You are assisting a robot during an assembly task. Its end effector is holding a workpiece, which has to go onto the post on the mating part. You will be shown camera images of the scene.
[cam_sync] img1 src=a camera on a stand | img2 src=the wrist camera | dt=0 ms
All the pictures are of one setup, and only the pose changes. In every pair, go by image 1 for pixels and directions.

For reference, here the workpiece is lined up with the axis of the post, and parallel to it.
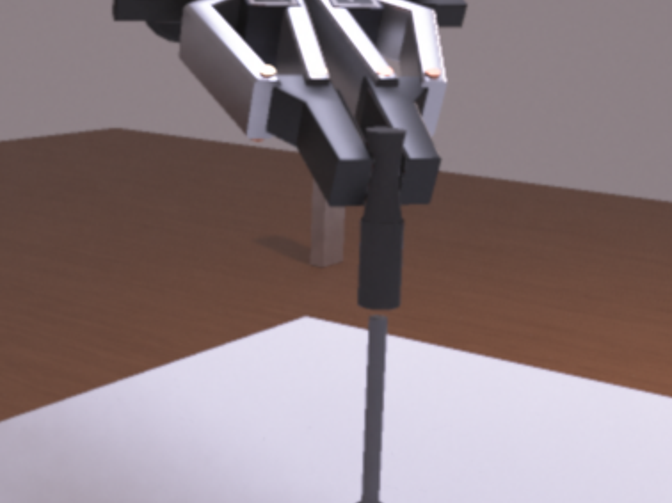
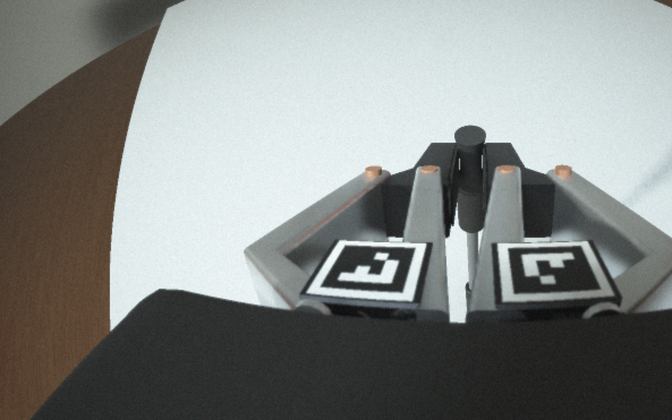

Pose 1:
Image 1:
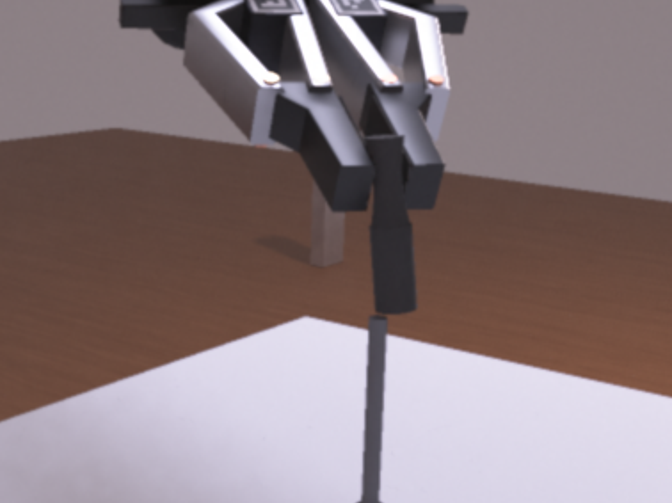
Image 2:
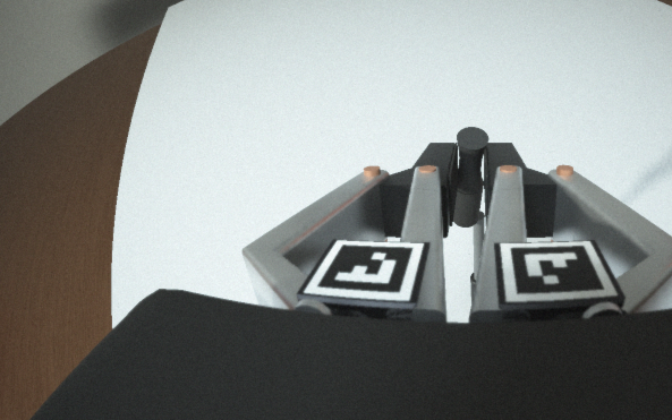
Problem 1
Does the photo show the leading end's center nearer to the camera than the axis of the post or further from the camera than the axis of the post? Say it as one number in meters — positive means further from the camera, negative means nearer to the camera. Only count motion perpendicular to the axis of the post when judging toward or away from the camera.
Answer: 0.0037
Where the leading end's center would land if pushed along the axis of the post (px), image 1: (396, 314)

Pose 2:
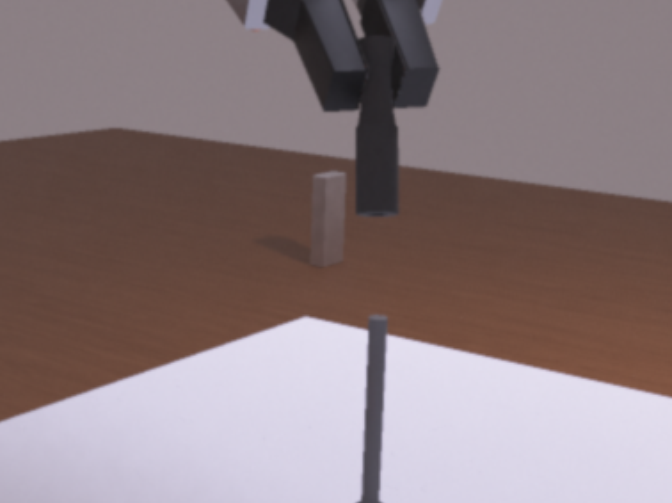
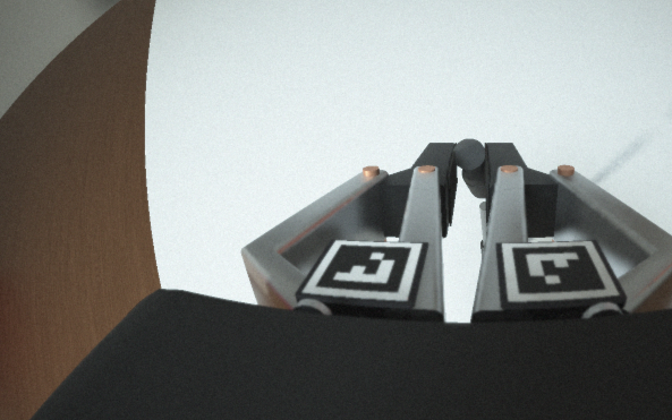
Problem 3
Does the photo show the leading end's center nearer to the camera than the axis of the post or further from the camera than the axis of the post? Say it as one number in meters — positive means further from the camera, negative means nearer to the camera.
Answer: 0.0038
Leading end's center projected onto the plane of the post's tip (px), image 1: (373, 313)

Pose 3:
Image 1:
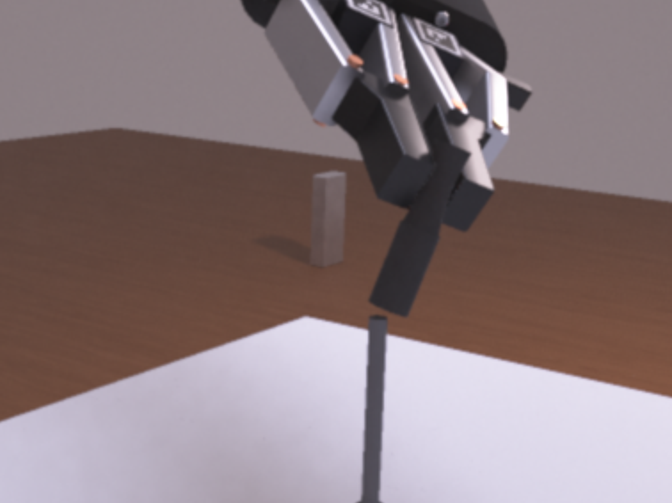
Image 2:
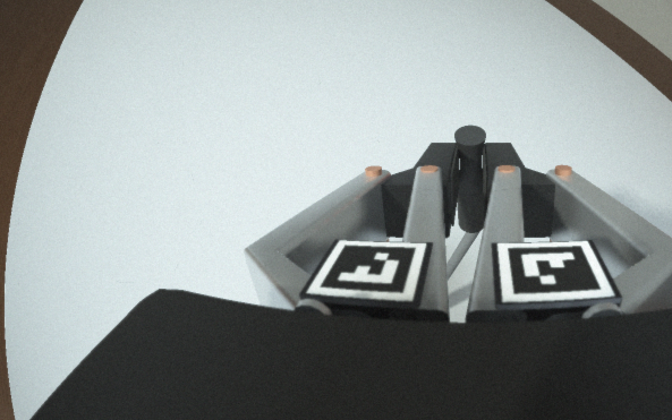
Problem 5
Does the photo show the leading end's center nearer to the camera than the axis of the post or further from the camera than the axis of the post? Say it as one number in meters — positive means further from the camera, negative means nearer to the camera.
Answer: 0.0010
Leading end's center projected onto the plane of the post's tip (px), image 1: (387, 316)

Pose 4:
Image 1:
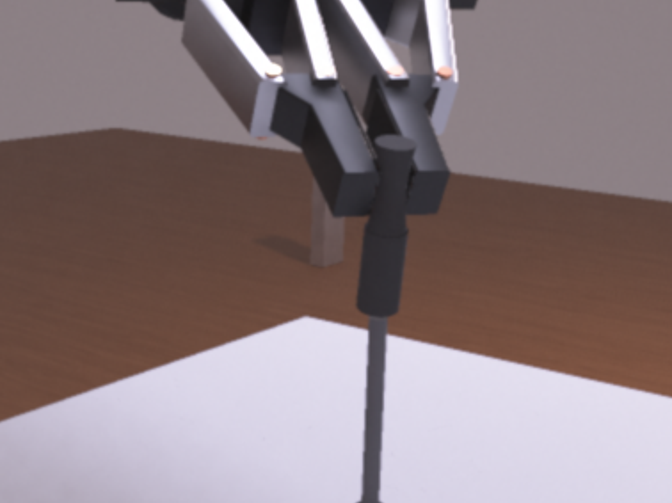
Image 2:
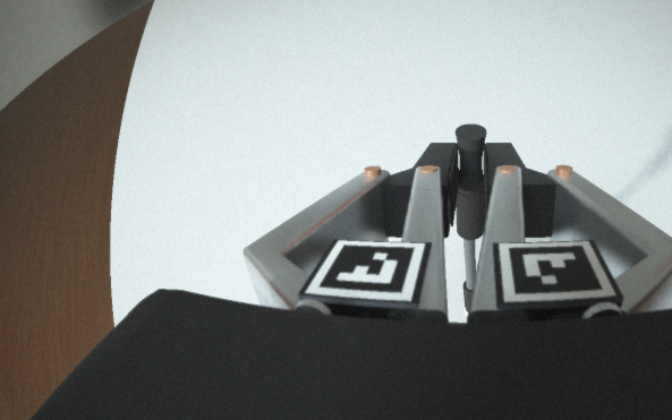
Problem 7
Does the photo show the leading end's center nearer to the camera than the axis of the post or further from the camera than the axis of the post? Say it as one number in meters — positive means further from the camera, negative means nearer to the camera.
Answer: -0.0011
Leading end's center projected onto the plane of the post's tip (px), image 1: (376, 318)
